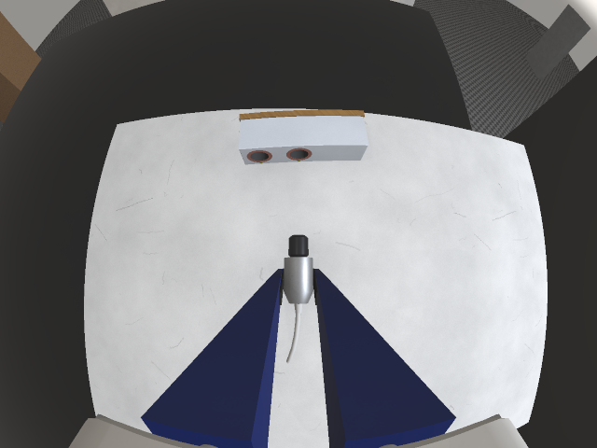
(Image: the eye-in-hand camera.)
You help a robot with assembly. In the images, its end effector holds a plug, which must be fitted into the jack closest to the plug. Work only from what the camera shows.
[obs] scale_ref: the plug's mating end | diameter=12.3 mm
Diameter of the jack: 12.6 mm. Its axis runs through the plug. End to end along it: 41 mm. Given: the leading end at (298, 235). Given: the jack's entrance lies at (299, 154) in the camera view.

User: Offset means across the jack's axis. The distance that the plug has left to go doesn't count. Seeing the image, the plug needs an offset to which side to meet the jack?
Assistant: The right
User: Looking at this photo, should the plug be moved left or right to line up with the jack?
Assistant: It should be moved right.
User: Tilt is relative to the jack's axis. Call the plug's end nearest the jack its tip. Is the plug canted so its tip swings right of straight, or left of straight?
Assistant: Right
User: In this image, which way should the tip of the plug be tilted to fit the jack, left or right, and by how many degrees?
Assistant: Left, 3 degrees
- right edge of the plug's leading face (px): (305, 235)
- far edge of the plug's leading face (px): (298, 236)
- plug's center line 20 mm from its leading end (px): (298, 268)
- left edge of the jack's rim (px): (289, 154)
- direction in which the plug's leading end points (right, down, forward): [0.00, -0.98, 0.22]
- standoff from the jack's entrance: 55.0 mm
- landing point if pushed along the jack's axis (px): (294, 156)
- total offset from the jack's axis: 4.0 mm
